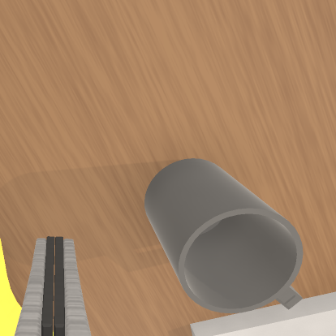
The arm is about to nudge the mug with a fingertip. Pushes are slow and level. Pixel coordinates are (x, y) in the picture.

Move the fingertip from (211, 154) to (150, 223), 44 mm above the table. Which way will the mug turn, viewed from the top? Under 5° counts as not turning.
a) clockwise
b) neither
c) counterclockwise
c
